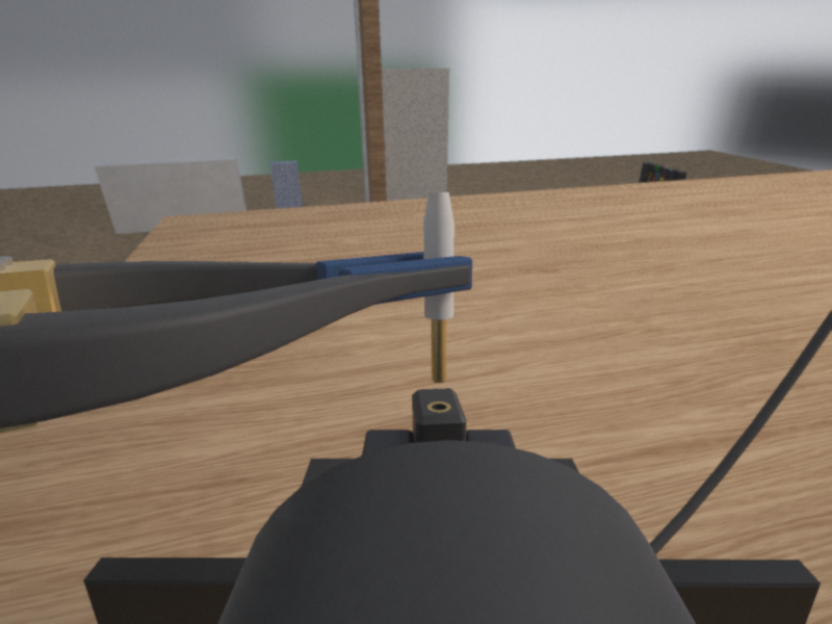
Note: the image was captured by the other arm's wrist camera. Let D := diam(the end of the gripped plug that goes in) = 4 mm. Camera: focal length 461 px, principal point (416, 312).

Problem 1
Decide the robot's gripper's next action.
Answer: It's lined up and straight, so push it straight in.
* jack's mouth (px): (439, 407)
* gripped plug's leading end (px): (438, 381)
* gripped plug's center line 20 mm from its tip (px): (438, 308)
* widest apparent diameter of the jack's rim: 16 px
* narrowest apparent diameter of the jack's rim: 7 px
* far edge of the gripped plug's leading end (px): (438, 379)
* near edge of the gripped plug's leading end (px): (438, 383)
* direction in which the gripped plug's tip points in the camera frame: [0.01, 0.97, 0.25]
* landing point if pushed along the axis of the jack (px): (438, 407)
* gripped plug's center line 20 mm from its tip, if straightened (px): (438, 308)
